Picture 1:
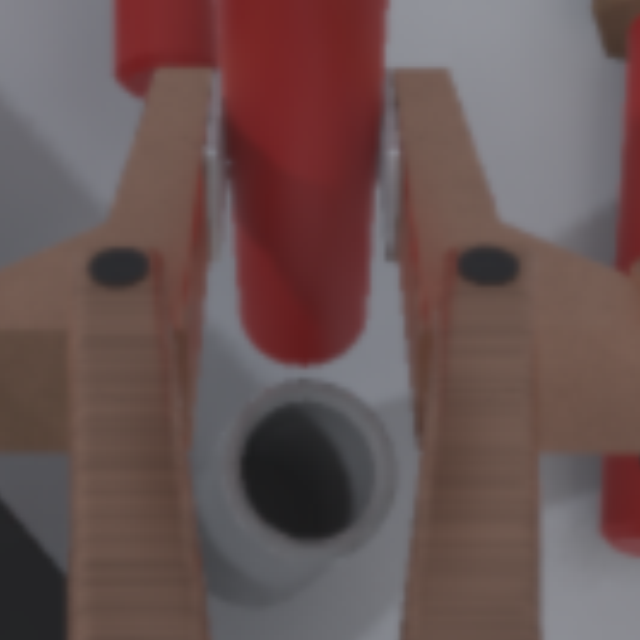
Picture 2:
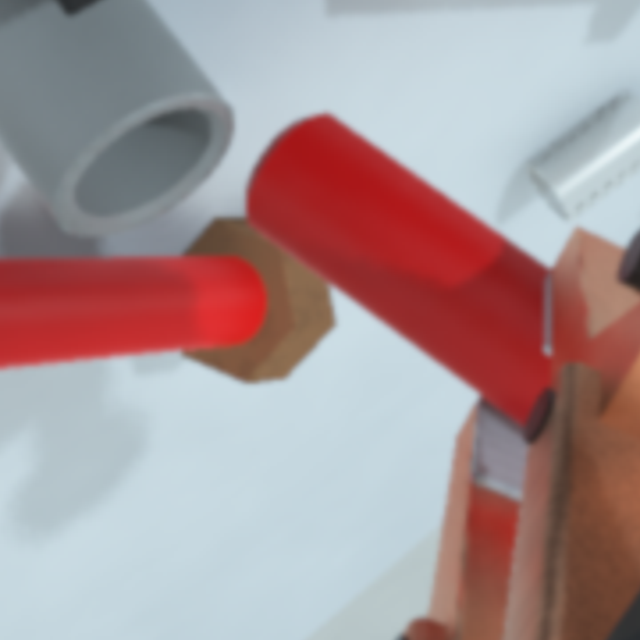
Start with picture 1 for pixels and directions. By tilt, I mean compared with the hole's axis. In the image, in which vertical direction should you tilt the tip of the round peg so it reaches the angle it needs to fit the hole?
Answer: Up

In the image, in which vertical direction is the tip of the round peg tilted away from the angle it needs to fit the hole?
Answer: Down

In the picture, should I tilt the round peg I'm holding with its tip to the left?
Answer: Yes

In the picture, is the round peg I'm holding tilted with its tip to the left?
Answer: No

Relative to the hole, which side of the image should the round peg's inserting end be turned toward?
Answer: Left

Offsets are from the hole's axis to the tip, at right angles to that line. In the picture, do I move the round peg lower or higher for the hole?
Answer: Move it lower in the picture.

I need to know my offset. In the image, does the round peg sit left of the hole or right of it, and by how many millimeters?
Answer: Left of it, 1.0 mm
